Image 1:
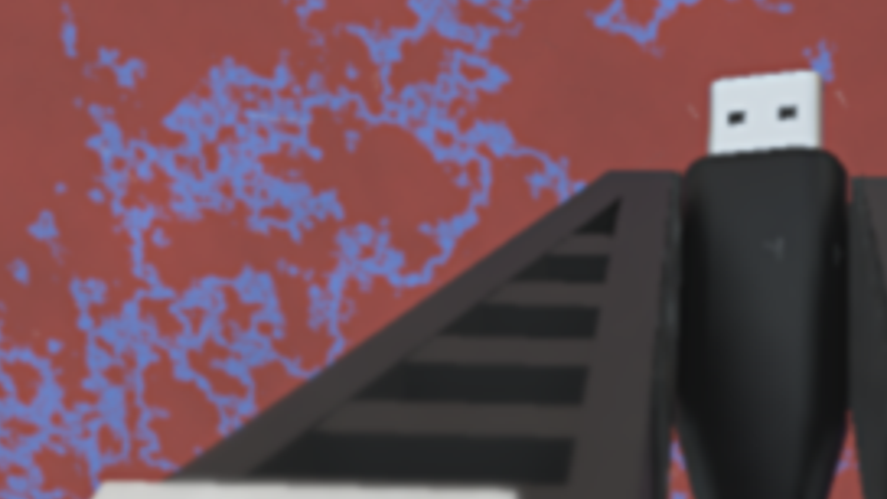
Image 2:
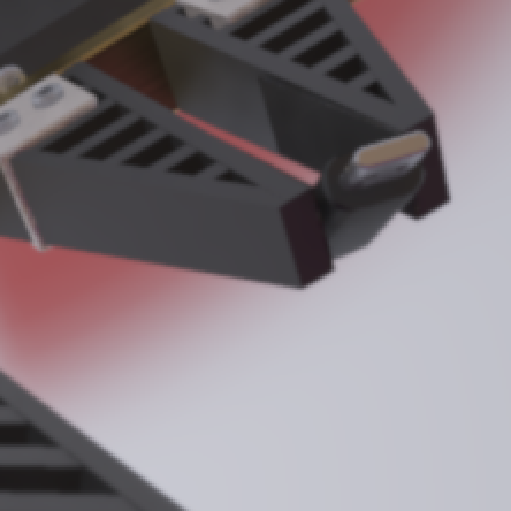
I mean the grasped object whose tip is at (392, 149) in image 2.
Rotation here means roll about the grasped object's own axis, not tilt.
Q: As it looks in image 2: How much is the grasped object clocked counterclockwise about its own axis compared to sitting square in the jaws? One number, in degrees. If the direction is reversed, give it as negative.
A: -15
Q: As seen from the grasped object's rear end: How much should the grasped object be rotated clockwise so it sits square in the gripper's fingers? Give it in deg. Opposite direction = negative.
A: 15
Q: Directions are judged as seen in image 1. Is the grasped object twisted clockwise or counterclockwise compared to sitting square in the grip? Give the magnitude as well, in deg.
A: counterclockwise, 15 degrees
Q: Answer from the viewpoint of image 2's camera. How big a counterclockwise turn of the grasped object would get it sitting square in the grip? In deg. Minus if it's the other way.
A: 15
